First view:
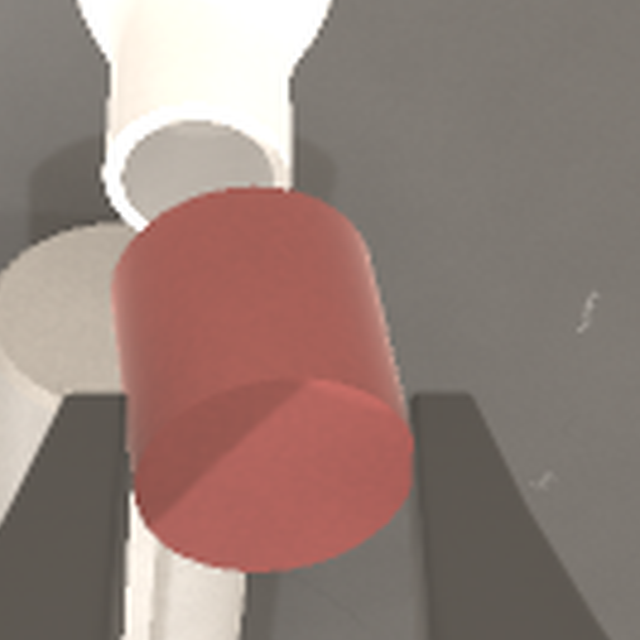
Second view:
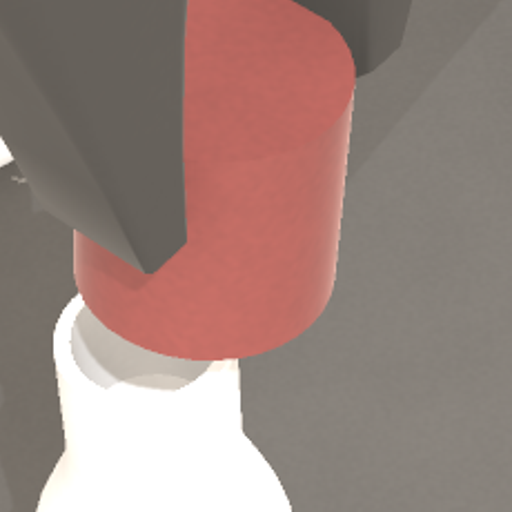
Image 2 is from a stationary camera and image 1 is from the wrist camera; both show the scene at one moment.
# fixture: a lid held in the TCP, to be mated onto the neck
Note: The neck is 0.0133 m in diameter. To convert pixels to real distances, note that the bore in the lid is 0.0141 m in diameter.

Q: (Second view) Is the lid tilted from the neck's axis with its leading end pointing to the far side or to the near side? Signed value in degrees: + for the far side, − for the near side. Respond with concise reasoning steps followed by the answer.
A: If it were straight, the lid would be seen about 40° from end-on
It's seen about 46° from end-on
Its rear end leans 46 - 40 = 6° to the far side, so its leading end points to the near side
=> -6

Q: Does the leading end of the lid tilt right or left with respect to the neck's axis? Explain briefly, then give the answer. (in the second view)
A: Leading end at (204, 269)
10 mm back along its center line: (210, 164)
If it were straight, that would be at (198, 174)
The difference has a component of 12.9 px right
At about 14.77 px/mm, that's 12.9 / 14.77 = 0.9 mm
Its rear end leans asin(0.9 / 10) = 5° that way, so its leading end points left
=> Left

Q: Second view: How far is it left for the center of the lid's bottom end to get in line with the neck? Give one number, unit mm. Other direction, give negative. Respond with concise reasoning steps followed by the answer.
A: Leading end at (204, 269), neck at (144, 337)
Gap along the axis ≈ 7.3 mm
Pushed straight on, it lands at (208, 333)
Its miss has a component of 63.5 px right
Scale that way ≈ 13.85 px/mm
Offset = 63.5 / 13.85 = 4.6 mm
=> 4.6
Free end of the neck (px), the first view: (197, 180)
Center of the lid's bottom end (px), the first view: (241, 284)
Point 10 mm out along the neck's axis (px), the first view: (194, 275)
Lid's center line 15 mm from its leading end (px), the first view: (269, 439)
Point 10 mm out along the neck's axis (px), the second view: (136, 247)
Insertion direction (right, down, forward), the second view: [0.01, 0.62, 0.79]
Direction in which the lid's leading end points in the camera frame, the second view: [-0.07, 0.69, 0.72]
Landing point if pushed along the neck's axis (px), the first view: (241, 215)

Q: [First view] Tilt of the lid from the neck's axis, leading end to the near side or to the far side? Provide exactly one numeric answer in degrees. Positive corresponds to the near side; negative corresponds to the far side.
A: 0

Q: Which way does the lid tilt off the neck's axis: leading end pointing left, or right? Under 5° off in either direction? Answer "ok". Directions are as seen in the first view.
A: Left

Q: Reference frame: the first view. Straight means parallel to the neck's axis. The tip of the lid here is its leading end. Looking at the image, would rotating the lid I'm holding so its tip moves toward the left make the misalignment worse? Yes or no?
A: Yes
